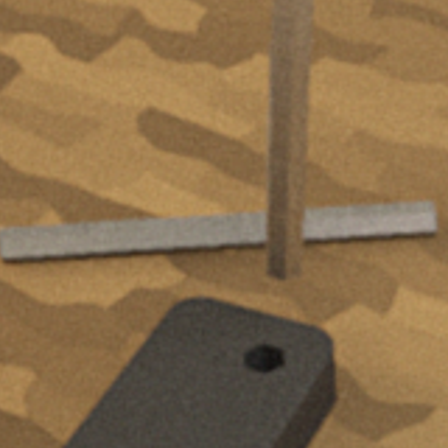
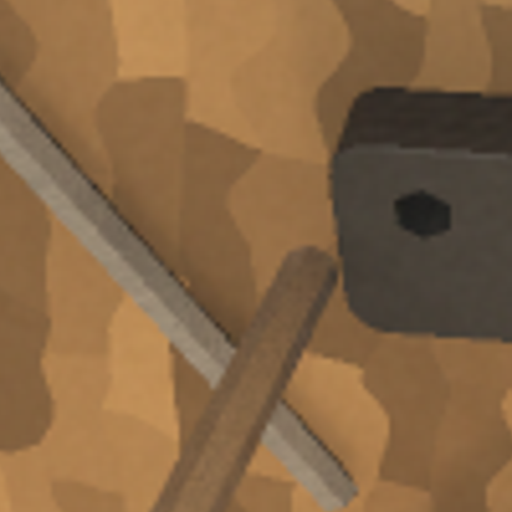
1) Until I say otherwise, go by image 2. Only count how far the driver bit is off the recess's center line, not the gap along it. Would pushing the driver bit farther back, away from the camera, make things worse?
Yes
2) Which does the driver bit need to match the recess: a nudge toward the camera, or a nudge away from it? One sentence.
It needs a nudge toward the camera.
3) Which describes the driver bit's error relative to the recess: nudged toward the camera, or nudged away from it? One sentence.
It's nudged away from the camera.
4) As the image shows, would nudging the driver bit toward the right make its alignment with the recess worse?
No
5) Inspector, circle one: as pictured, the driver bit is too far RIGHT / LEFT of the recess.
Left
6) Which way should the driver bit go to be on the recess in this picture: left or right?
right
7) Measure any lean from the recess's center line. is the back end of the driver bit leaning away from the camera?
no
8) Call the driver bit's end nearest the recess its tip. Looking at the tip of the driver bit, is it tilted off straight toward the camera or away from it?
Away
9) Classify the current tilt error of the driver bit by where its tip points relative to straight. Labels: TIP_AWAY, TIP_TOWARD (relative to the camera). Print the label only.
TIP_AWAY
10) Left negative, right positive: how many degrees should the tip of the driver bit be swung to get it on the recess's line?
-6°
